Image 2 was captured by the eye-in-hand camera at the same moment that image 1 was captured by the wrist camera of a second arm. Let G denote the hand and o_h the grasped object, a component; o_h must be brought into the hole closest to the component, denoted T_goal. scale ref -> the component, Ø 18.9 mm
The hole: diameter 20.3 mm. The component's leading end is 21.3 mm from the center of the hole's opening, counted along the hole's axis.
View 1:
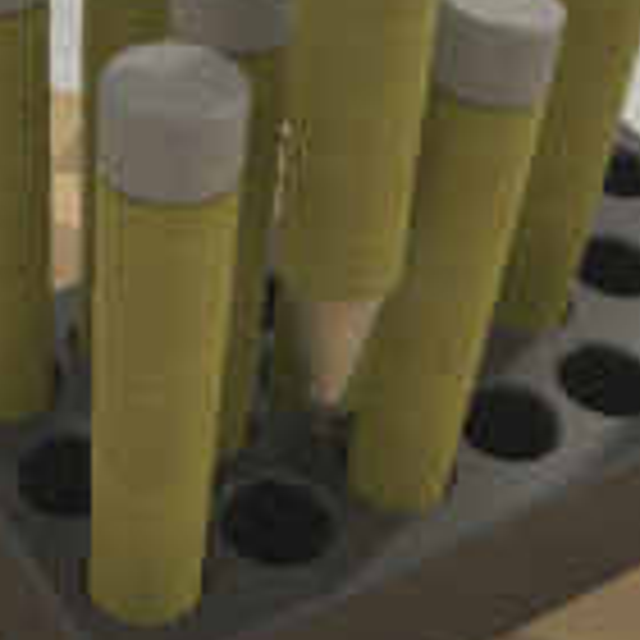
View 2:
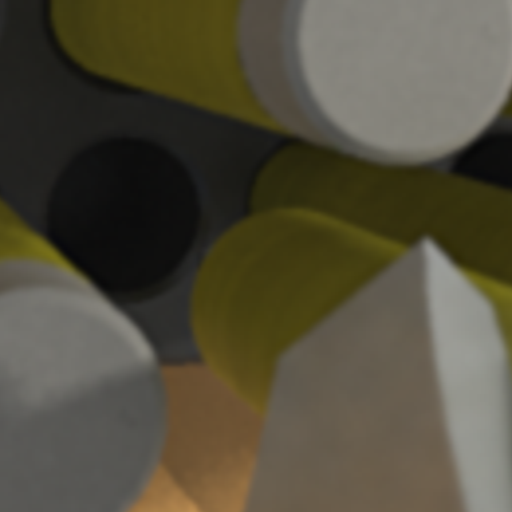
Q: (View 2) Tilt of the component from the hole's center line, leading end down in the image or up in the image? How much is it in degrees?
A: Down, 2°
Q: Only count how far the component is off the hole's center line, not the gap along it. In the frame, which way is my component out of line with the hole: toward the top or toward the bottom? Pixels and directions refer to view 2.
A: bottom
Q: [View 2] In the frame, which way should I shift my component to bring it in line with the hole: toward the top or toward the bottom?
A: top
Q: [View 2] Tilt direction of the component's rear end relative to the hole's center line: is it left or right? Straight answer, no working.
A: Left
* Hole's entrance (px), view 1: (276, 518)
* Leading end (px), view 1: (319, 431)
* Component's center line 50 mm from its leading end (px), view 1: (346, 190)
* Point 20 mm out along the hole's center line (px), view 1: (289, 440)
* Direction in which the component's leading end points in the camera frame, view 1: [0.03, 0.62, 0.78]
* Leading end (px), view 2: (203, 255)
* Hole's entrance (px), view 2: (126, 216)
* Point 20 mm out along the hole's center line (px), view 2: (161, 240)
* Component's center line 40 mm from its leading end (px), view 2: (296, 312)
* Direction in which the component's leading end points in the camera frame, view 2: [-0.26, 0.01, 0.97]
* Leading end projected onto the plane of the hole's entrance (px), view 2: (162, 228)
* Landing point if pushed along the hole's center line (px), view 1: (304, 515)
